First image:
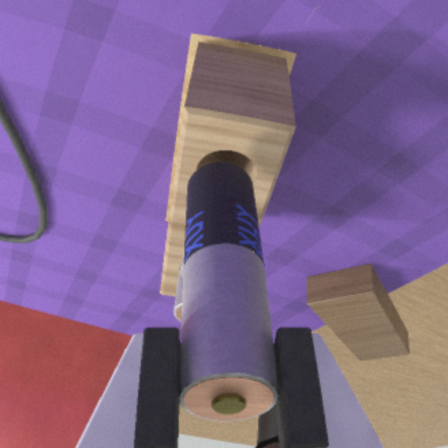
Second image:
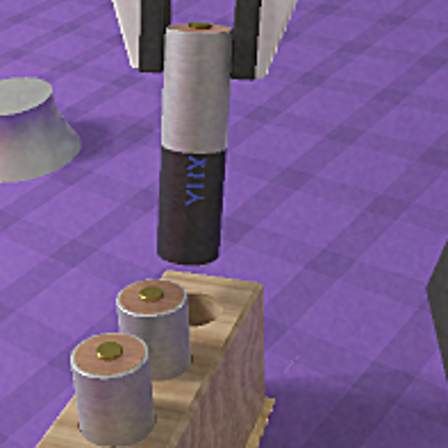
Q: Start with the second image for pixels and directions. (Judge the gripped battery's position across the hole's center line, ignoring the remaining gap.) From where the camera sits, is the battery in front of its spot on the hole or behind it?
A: behind
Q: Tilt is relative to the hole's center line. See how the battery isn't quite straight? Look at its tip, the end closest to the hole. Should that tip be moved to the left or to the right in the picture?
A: Right
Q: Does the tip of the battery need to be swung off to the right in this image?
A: Yes.
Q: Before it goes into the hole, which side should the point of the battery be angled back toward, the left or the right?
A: It should be angled back toward the right.
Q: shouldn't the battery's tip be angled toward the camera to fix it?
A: no
